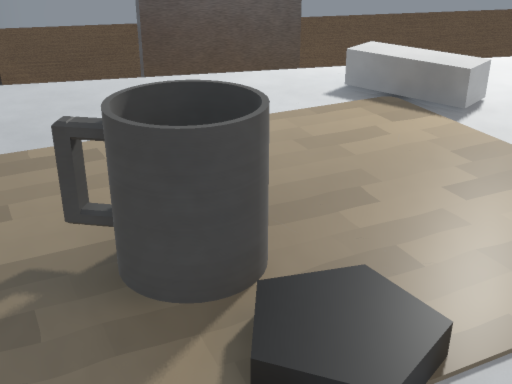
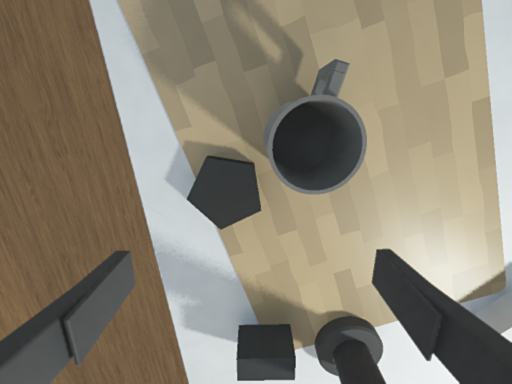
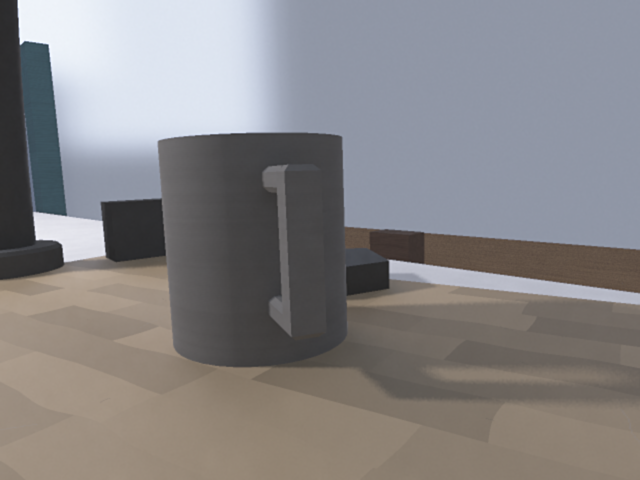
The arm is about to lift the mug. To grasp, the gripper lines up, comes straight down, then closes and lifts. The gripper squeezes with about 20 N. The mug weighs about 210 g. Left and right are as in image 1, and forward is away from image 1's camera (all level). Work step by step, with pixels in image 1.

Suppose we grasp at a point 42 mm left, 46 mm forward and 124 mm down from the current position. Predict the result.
Open fingertips: (172, 86) and (171, 146)
Their height above the table: 81 mm
Way in: clear.
The fingers overlap it by 5 mm from their tips.
Width at the pads: 76 mm
Once gripped, the pads press on it head-on.
Weight: about 210 g
Center of mass: (179, 196), 5 mm horizontally from the middle of where it's gripped
The pads can hold that.
Answer: It's held firmly, and lifts cleanly.
